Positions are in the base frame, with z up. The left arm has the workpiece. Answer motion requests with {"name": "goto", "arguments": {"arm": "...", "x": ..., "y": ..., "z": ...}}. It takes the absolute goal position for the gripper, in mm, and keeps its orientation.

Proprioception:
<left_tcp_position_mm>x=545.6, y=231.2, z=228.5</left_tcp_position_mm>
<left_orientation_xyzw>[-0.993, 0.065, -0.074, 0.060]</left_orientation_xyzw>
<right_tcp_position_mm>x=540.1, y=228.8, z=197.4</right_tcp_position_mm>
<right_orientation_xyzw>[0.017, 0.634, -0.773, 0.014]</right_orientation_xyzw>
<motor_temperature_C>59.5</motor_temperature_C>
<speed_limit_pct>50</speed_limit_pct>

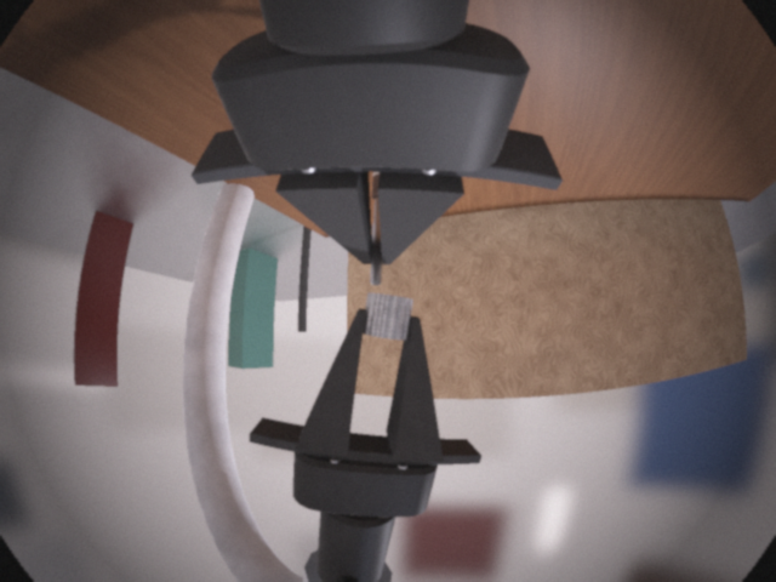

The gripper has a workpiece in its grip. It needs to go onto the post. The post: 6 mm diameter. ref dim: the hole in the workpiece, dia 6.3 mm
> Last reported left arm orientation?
[-0.993, 0.065, -0.074, 0.060]

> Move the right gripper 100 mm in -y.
{"name": "goto", "arguments": {"arm": "right", "x": 540.1, "y": 128.8, "z": 197.4}}
